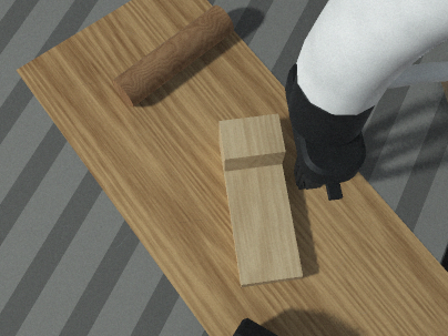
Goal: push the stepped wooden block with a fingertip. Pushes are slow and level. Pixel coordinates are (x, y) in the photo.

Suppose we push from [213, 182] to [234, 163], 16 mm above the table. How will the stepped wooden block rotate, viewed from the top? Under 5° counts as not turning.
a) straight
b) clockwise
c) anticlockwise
b
